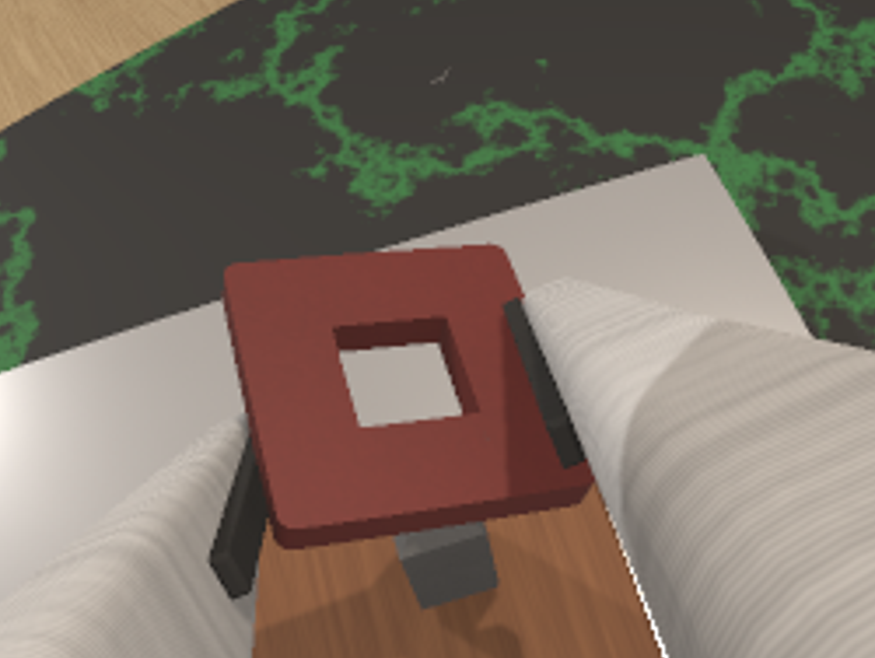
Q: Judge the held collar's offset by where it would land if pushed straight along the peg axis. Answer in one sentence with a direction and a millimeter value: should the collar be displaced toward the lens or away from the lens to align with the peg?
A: It should be displaced 2.5 mm away from the lens.
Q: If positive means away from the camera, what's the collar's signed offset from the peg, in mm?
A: -2.5 mm
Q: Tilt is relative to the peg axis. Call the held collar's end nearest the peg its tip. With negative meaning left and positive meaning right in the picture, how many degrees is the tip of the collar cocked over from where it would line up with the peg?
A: -20.2°
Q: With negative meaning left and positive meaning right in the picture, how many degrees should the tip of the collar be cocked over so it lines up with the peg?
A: 20.2°
